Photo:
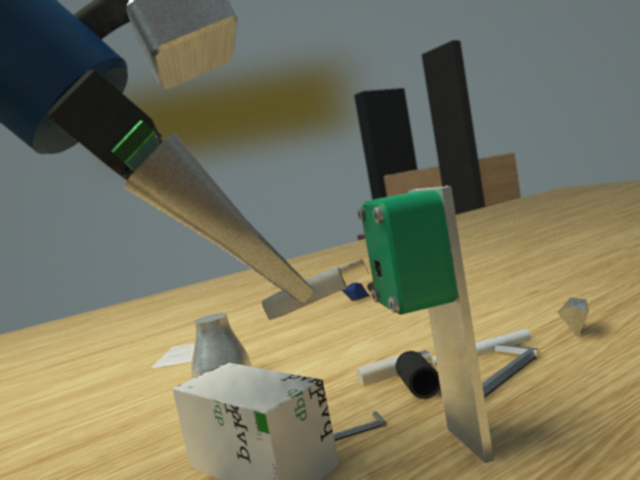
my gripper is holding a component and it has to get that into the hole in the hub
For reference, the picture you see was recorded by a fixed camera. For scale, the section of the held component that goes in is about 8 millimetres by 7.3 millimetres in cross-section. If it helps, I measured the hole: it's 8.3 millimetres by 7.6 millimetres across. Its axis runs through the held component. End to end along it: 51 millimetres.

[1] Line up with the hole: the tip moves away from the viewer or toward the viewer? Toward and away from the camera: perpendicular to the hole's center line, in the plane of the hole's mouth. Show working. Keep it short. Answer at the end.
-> Tip at (365, 266), hole at (378, 268)
Gap along the axis ≈ 2.6 mm
Pushed straight in, it lands at (371, 265)
Its miss has a component of 6.3 px away from the viewer
Scale that way ≈ 0.64 px/mm
Offset = 6.3 / 0.64 = 9.8 mm
So: Toward

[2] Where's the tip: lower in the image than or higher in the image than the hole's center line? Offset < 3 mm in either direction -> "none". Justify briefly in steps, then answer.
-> Tip at (365, 266), hole at (378, 268)
Gap along the axis ≈ 2.6 mm
Pushed straight in, it lands at (371, 265)
Its miss has a component of 5.0 px toward the top of the picture
Scale that way ≈ 2.18 px/mm
Offset = 5.0 / 2.18 = 2.3 mm
So: none

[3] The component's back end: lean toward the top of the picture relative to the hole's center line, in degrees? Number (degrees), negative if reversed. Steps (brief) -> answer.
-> Tip at (365, 266)
50 mm back along its center line: (269, 308)
If it were straight, that would be at (260, 290)
The difference has a component of 20.6 px toward the bottom of the picture
At about 2.18 px/mm, that's 20.6 / 2.18 = 9.4 mm
Its back end leans asin(9.4 / 50) = 11° that way, so its tip points toward the top of the picture
So: -11

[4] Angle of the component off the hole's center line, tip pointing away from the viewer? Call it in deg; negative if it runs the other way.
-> -17

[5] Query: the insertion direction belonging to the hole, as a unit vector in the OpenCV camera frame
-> [0.96, -0.20, 0.22]

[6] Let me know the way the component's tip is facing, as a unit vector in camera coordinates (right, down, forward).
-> [0.91, -0.40, -0.06]

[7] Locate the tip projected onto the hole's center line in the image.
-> (372, 270)
